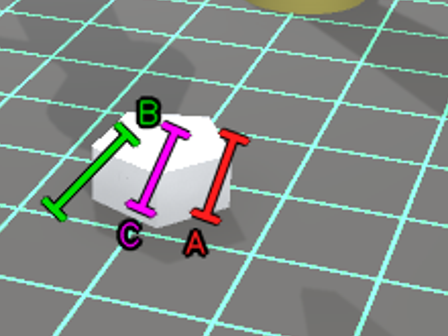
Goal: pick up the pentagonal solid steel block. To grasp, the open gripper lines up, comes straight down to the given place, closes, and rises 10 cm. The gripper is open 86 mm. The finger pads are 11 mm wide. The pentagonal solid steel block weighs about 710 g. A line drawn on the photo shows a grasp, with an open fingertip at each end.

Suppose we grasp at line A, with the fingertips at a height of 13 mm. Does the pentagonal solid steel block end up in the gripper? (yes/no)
no
